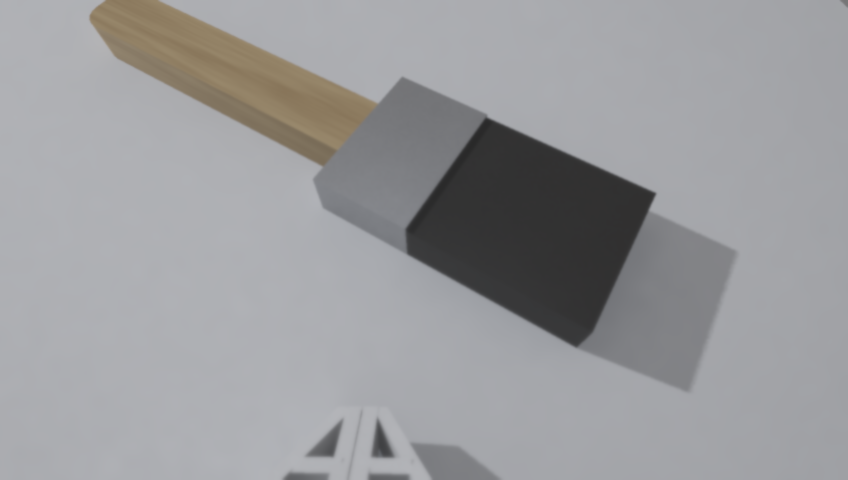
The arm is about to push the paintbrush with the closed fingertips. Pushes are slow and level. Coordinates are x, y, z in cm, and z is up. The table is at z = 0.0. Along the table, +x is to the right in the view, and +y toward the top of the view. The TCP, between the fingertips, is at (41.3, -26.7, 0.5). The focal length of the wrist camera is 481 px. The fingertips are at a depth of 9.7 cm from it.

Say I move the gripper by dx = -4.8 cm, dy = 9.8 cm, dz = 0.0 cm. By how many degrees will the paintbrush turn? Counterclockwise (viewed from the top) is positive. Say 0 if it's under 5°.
-9
